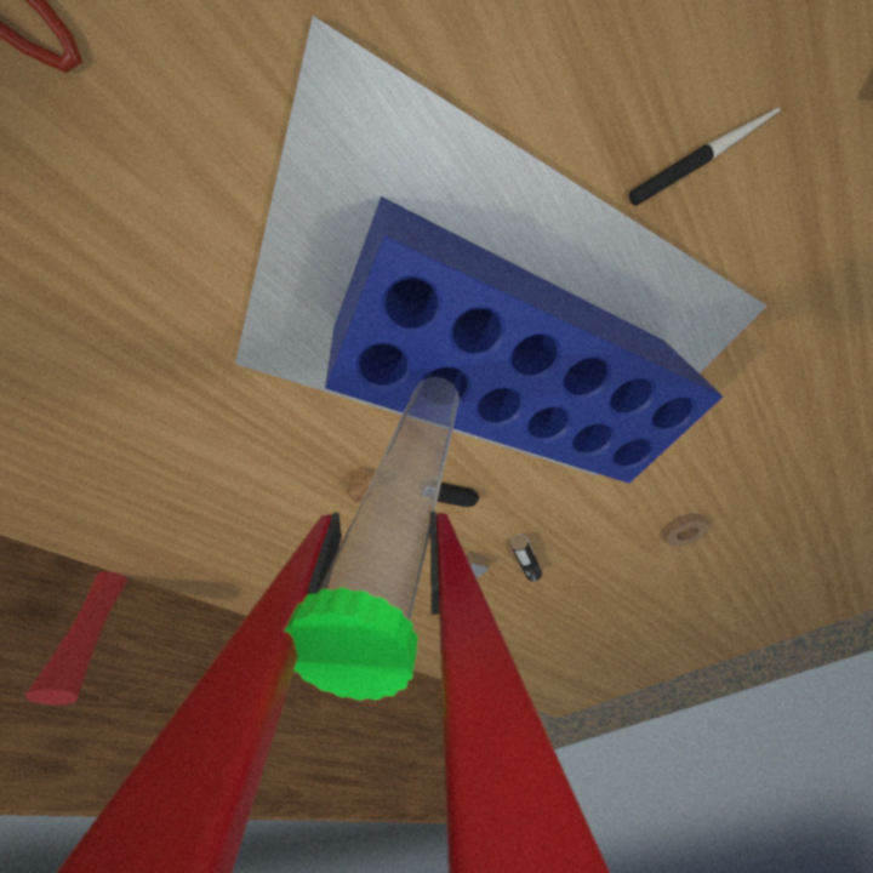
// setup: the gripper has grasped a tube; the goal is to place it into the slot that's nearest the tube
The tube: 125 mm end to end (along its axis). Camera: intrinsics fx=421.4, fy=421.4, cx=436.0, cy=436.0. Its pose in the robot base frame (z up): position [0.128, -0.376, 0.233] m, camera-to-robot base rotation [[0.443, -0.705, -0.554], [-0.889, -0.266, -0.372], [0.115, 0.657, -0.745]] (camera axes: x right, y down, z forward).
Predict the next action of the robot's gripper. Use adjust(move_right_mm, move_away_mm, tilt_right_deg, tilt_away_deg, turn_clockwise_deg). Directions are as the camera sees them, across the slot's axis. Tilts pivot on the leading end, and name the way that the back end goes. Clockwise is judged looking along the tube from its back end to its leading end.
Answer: adjust(4.8, 4.5, 12, 15, 0)
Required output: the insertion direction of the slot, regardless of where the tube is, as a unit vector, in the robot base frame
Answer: [0.00, 0.00, -1.00]
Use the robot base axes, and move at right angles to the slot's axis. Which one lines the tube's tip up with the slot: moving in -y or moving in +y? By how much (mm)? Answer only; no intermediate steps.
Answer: 6.5 mm -y
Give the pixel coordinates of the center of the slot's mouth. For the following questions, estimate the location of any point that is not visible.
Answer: (444, 388)
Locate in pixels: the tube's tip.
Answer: (436, 397)
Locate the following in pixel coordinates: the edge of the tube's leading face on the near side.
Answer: (433, 378)
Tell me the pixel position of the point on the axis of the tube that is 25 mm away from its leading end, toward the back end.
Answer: (427, 422)
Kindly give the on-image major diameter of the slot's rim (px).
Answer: 45
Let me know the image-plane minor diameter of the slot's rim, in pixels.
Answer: 37
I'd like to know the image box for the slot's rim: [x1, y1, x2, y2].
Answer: [422, 369, 467, 406]
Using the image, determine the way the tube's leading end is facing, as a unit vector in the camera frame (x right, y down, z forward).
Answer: [0.13, -0.47, 0.87]
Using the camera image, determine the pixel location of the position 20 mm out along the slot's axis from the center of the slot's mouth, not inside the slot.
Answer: (450, 414)
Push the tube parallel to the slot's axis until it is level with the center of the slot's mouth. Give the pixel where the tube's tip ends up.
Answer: (433, 383)
